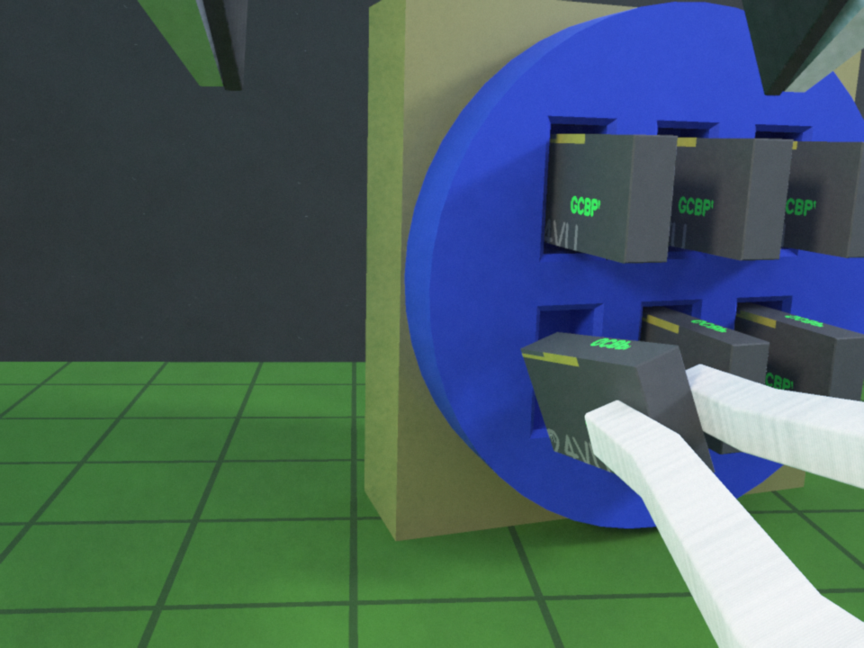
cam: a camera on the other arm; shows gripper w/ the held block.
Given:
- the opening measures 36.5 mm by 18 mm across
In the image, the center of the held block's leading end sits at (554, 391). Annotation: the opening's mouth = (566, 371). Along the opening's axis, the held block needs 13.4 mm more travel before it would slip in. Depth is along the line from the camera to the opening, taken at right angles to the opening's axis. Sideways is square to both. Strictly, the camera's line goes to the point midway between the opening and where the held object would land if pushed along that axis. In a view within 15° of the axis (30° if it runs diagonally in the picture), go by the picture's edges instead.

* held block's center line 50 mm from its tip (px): (668, 419)
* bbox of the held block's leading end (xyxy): [519, 332, 588, 450]
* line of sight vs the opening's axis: 32°
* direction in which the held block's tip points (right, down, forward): [-0.37, -0.05, 0.93]
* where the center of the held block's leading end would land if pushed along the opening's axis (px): (533, 378)
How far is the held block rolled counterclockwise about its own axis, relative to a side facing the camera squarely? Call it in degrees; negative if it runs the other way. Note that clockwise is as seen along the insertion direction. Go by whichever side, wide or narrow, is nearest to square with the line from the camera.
35
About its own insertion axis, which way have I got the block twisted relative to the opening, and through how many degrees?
Counterclockwise, through 18 degrees.
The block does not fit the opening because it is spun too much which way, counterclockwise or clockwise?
counterclockwise
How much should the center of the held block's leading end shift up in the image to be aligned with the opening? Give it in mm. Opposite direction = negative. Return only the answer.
6.8
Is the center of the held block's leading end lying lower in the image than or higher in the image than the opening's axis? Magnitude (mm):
lower, 6.8 mm
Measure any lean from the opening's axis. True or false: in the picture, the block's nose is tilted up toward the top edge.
False
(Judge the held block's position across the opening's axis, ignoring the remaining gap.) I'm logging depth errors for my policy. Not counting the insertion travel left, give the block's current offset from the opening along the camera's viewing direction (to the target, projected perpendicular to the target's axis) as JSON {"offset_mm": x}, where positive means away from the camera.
{"offset_mm": -8.4}
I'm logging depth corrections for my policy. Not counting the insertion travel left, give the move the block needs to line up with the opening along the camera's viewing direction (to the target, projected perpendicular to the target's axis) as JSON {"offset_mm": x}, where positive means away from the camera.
{"offset_mm": 8.4}
